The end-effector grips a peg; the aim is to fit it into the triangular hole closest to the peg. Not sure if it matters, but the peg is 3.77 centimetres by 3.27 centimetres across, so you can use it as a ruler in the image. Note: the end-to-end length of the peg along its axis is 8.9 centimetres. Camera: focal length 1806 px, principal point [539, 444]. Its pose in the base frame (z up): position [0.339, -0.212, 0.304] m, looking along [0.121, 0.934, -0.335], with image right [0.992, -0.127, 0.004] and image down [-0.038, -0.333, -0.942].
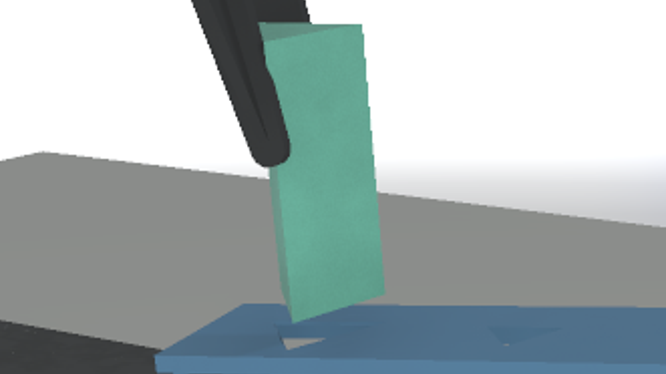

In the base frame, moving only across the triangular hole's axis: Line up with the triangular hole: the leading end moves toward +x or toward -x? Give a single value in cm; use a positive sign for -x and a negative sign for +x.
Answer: 0.28
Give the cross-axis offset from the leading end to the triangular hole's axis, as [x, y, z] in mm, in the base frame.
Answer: [-2.8, 0.7, -0.2]
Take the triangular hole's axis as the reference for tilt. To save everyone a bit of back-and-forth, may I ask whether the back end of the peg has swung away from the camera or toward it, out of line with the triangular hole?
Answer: Toward
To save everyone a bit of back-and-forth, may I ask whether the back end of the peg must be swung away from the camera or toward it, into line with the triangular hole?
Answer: Away
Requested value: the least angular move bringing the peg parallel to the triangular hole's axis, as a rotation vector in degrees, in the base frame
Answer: [-4, -1, 0]
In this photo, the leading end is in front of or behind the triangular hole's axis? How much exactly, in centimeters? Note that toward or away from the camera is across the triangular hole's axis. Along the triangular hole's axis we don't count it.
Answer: Can't tell exactly from this view: probably between 0.70 cm in front and 0.50 cm behind. A closer look or another angle would help.
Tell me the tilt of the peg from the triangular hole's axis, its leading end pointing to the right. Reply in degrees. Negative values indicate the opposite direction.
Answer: 0
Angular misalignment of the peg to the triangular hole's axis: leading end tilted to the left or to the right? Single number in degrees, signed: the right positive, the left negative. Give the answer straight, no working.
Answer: 0
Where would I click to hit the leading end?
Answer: [319, 301]
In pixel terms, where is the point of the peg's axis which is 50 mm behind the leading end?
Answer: [305, 152]
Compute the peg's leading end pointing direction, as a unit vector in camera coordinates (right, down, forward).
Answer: [0.05, 0.92, 0.39]
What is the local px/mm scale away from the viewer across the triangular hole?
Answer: 0.7
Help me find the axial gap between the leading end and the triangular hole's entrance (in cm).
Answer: 0.98 cm
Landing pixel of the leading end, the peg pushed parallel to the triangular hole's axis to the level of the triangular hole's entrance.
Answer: [322, 330]
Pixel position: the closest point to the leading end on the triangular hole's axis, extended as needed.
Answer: [311, 302]
